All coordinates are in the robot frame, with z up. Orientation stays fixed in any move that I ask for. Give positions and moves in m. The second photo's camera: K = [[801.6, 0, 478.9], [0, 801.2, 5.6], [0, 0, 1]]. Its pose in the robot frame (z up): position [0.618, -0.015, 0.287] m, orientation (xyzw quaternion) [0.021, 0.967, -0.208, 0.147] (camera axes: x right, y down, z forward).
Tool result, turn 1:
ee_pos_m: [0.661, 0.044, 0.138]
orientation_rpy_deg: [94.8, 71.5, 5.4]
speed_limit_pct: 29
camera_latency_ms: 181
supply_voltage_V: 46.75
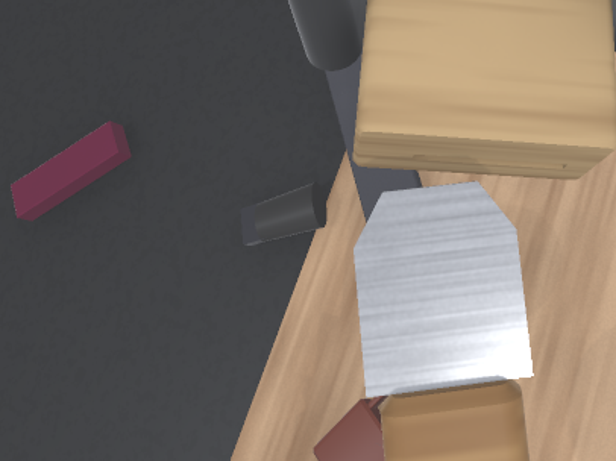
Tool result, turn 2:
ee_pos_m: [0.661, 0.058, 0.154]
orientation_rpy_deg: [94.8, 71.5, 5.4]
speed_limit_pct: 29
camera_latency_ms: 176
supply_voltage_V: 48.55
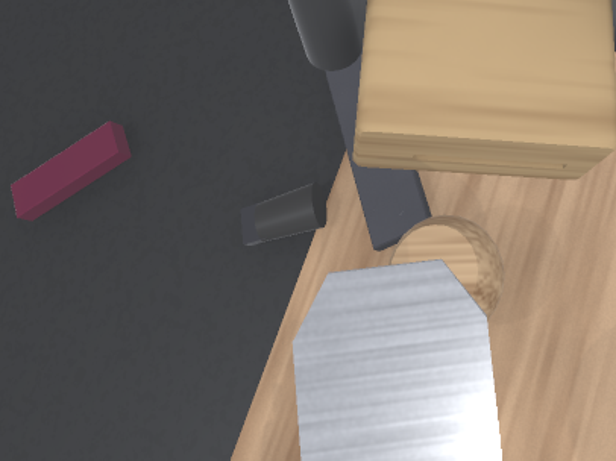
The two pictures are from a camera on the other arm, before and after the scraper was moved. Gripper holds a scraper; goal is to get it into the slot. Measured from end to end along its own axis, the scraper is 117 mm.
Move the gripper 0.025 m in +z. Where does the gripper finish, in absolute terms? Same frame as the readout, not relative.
[0.661, 0.058, 0.179]
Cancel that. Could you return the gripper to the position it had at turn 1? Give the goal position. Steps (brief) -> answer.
Now at [0.661, 0.058, 0.154]
Move by [0.000, -0.014, -0.016]
x: 0.661 + 0.000 = 0.661
y: 0.058 - 0.014 = 0.044
z: 0.154 - 0.016 = 0.138
So: [0.661, 0.044, 0.138]
